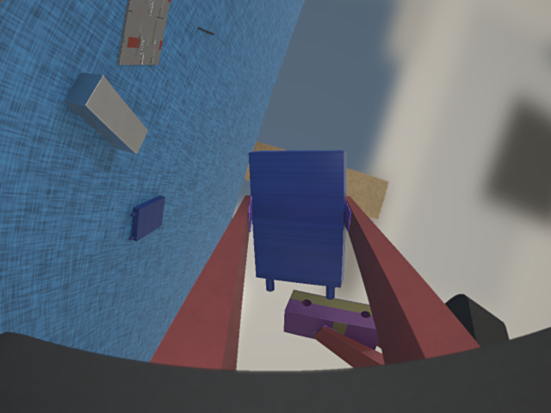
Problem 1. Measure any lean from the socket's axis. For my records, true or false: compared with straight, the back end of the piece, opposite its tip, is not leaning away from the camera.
False
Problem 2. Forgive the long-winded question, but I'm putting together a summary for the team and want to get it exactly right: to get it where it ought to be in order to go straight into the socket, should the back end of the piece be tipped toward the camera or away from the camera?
Toward
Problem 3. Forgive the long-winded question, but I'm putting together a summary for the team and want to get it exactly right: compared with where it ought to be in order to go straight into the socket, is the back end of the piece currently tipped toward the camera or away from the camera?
Away
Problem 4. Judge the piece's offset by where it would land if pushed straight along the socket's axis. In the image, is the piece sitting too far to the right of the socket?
No
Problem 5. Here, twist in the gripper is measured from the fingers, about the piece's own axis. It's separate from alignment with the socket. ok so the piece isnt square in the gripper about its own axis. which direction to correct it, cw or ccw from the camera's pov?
ccw
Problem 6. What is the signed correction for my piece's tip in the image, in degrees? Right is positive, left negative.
-5.3°
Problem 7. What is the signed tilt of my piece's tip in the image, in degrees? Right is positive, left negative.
5.3°
